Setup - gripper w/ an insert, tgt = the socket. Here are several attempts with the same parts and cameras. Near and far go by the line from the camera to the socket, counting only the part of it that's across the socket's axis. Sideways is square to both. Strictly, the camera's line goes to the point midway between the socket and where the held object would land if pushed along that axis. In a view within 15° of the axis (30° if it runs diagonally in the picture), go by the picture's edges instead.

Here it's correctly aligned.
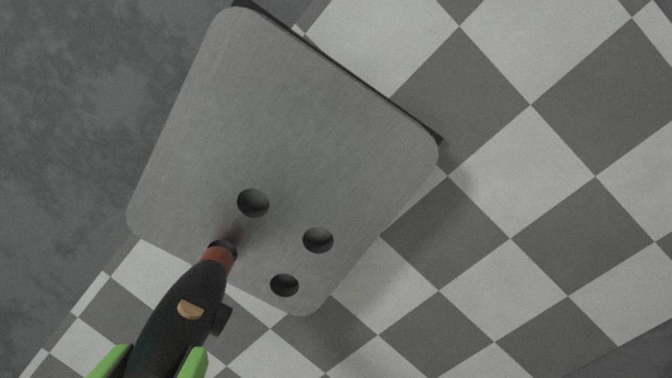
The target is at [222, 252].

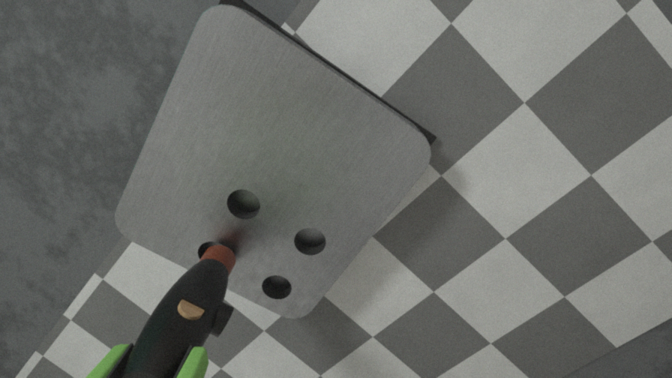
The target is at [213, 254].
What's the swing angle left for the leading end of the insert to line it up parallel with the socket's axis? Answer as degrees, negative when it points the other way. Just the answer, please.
0

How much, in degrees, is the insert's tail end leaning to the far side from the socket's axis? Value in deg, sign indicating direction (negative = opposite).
1

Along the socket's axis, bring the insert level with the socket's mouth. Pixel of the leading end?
[222, 254]

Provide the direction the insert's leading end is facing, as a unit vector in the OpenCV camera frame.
[0.04, -0.41, 0.91]

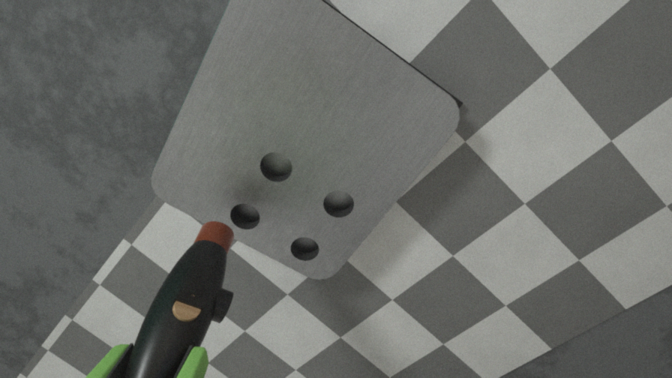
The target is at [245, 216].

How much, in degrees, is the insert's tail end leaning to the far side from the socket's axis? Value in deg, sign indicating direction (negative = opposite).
14

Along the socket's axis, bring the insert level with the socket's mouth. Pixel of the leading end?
[230, 211]

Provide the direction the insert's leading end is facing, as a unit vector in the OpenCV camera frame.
[0.07, -0.65, 0.76]

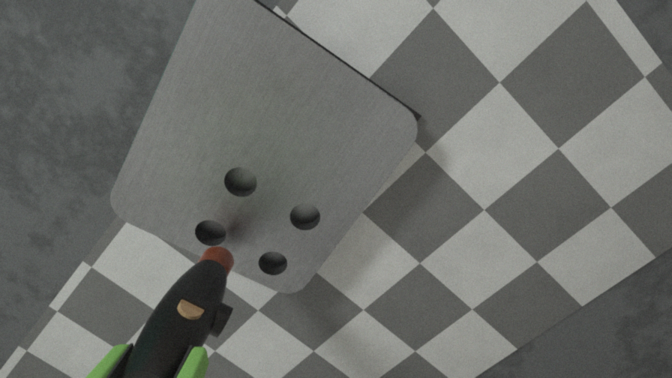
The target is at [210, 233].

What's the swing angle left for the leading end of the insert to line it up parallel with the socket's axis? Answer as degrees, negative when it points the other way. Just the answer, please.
4

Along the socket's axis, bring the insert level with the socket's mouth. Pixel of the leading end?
[224, 245]

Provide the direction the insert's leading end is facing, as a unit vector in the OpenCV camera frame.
[0.02, -0.40, 0.92]

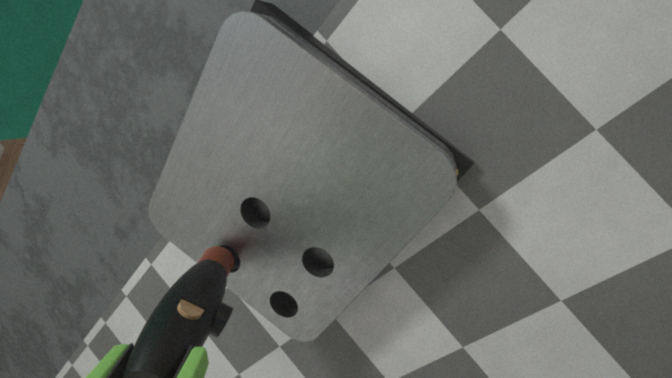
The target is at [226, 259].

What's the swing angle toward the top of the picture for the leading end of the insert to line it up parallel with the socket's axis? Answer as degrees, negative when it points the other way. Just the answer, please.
-13

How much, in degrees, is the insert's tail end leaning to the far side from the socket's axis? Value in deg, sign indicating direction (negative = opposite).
-10

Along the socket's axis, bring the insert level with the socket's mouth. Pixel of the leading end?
[222, 255]

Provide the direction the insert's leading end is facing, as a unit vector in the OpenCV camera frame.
[0.02, -0.40, 0.92]

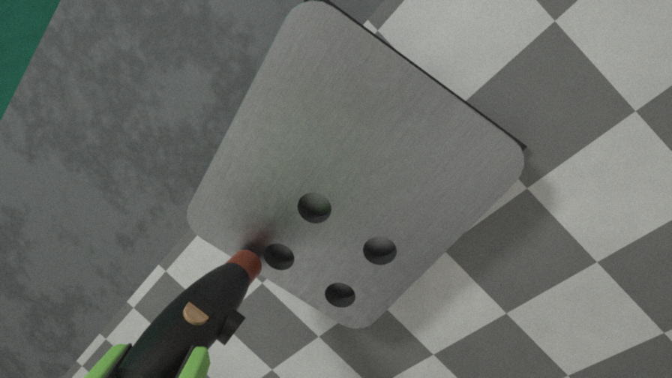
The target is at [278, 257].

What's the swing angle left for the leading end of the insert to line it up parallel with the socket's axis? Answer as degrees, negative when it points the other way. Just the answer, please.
8

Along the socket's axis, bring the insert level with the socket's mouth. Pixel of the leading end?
[251, 257]

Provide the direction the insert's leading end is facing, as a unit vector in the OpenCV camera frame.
[0.29, -0.37, 0.88]

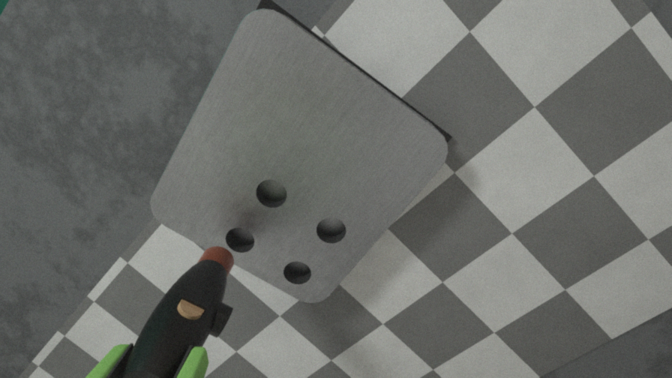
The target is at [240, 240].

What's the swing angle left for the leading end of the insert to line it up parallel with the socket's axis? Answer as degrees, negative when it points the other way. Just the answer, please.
0

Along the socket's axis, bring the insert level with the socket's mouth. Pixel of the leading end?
[229, 241]

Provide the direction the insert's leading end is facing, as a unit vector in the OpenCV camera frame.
[0.02, -0.40, 0.92]

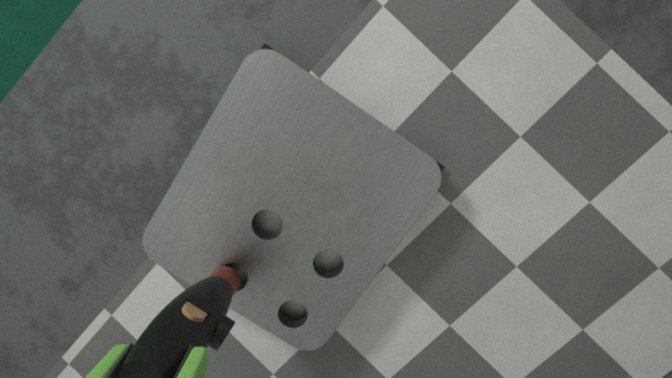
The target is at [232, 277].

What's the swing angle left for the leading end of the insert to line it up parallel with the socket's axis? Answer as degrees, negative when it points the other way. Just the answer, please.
1

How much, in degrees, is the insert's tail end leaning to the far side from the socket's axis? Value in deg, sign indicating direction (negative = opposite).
2

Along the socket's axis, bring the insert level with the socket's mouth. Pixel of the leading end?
[227, 277]

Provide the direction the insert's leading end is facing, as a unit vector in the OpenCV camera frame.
[0.07, -0.19, 0.98]
